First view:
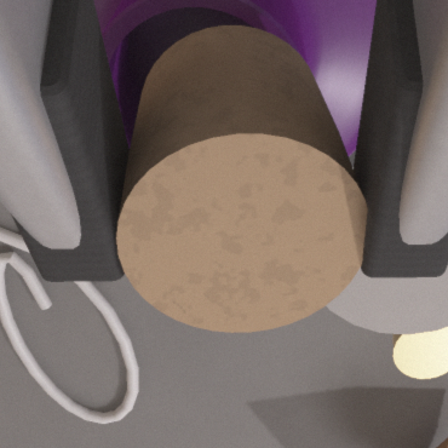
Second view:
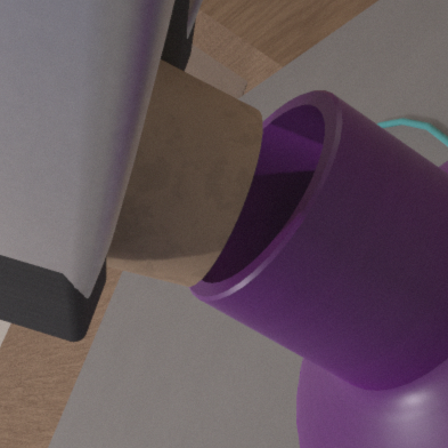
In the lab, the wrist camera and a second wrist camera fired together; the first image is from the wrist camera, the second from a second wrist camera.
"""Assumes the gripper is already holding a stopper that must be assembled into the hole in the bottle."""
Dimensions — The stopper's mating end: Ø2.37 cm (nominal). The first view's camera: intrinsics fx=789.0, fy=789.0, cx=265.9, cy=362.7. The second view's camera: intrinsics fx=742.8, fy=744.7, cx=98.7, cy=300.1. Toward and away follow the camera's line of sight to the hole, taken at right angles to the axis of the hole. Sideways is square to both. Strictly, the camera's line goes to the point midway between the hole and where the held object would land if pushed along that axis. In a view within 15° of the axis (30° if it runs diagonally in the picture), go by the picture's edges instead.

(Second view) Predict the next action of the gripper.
Swing the stopper's back end 11° toward the top of the picture and 6° to the near side, pivoting on its leading end. Move the stopper 3 mm toward the top of the picture and 4 mm to the far side. Then guide it straight in.
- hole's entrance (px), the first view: (198, 109)
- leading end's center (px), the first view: (230, 113)
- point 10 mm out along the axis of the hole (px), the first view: (193, 140)
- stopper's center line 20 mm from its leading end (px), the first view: (241, 217)
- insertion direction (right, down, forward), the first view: [-0.01, -0.60, 0.80]
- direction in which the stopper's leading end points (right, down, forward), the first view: [-0.09, -0.75, 0.66]
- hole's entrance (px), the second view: (253, 194)
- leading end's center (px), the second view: (218, 198)
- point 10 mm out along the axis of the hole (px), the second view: (186, 151)
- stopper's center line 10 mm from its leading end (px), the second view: (138, 168)
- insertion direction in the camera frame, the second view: [0.85, 0.45, 0.28]
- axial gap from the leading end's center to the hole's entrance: 5 mm
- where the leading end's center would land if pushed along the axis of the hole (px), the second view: (251, 218)
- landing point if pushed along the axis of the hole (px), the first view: (232, 99)
